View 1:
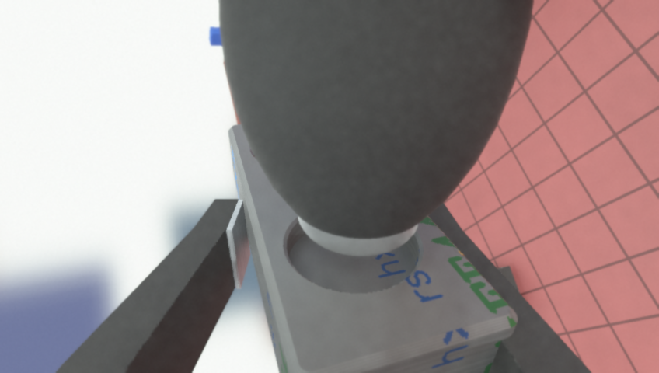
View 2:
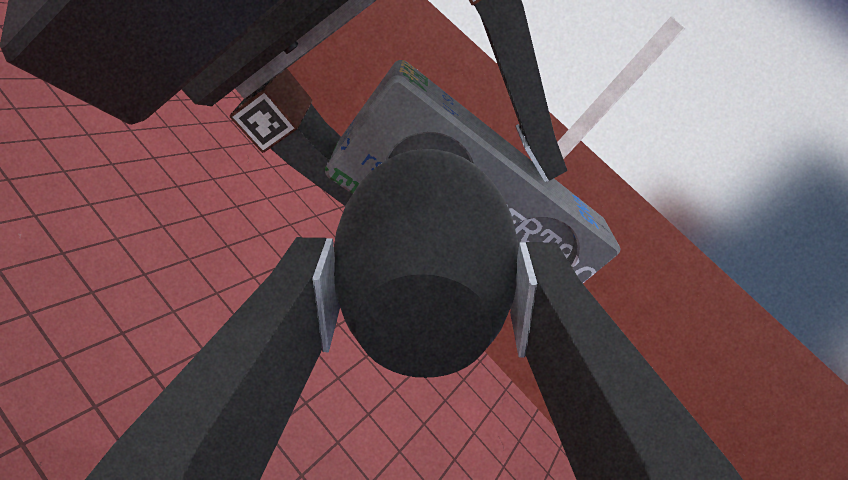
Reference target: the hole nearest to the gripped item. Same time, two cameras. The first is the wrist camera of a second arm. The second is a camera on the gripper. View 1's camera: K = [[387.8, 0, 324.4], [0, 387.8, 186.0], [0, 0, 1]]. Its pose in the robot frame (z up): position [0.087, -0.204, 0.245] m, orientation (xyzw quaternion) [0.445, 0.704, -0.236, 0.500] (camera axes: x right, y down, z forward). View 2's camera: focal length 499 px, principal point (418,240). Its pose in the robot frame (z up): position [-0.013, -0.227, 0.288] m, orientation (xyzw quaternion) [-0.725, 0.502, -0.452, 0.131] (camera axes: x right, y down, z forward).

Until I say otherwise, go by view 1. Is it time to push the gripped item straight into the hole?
Yes. It's lined up and straight, so slide it straight in.
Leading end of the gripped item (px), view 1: (357,217)
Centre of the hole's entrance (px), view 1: (352,240)
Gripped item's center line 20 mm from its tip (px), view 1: (362,140)
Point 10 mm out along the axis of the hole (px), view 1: (354,206)
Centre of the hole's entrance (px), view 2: (428,176)
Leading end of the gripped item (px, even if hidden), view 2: (428,187)
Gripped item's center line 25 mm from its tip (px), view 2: (427,222)
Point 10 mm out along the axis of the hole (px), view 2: (428,188)
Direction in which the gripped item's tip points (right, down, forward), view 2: [0.03, -0.53, 0.85]
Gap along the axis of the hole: 6.1 mm
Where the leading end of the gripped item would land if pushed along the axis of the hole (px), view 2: (428,179)
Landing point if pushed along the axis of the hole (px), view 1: (356,237)
